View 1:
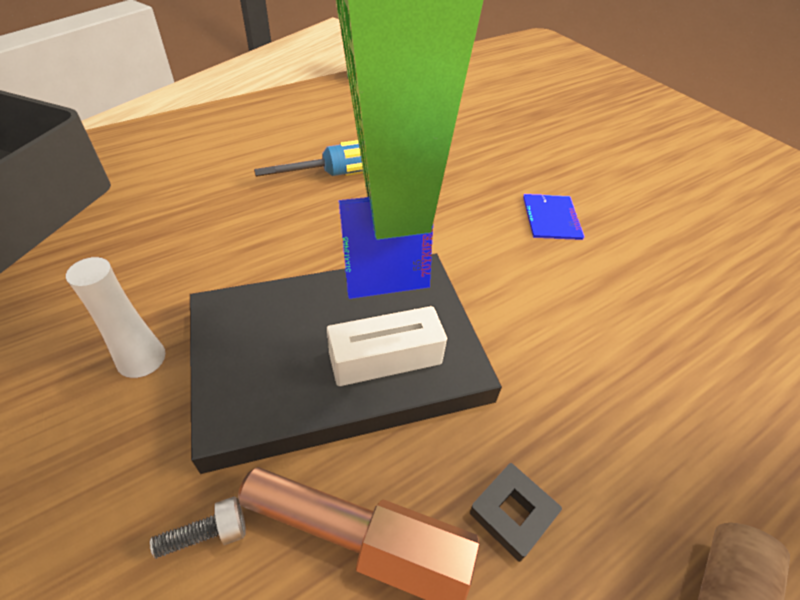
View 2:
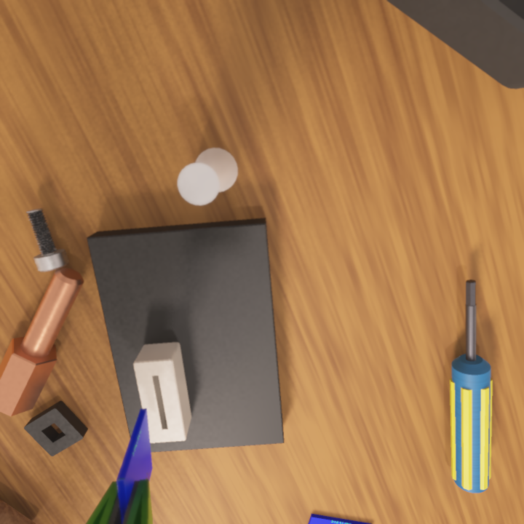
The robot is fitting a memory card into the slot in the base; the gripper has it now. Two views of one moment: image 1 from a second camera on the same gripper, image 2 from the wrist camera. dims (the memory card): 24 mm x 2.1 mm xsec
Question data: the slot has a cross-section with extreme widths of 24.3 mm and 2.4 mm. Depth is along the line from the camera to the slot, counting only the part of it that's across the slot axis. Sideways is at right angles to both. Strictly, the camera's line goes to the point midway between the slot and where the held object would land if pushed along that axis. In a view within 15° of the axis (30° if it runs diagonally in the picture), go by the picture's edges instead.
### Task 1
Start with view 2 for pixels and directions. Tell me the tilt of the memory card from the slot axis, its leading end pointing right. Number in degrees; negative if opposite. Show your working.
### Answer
Leading end at (146, 438)
10 mm back along its center line: (140, 459)
If it were straight, that would be at (138, 460)
The difference has a component of 2.0 px right
At about 3.16 px/mm, that's 2.0 / 3.16 = 0.6 mm
Its tail end leans asin(0.6 / 10) = 3° that way, so its leading end points left
Answer: -3
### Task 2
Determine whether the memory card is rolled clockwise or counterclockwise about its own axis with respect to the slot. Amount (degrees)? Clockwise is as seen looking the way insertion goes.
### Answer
Clockwise, 5°
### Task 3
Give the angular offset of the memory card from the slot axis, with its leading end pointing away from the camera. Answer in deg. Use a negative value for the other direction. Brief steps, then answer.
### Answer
Leading end at (146, 438)
10 mm back along its center line: (140, 459)
If it were straight, that would be at (138, 460)
The difference has a component of 1.6 px closer to the camera
At about 2.54 px/mm, that's 1.6 / 2.54 = 0.6 mm
Its tail end leans asin(0.6 / 10) = 3° that way, so its leading end points farther from the camera
Answer: 3
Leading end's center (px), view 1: (389, 291)
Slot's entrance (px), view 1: (386, 332)
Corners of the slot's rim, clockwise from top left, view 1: (349, 336), (421, 322), (423, 328), (350, 342)
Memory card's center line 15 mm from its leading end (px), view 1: (388, 250)
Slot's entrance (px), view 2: (160, 403)
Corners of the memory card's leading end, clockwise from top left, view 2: (140, 408), (147, 407), (152, 467), (146, 468)
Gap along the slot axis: 19.8 mm
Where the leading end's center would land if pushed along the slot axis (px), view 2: (160, 403)
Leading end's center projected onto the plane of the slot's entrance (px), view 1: (387, 332)
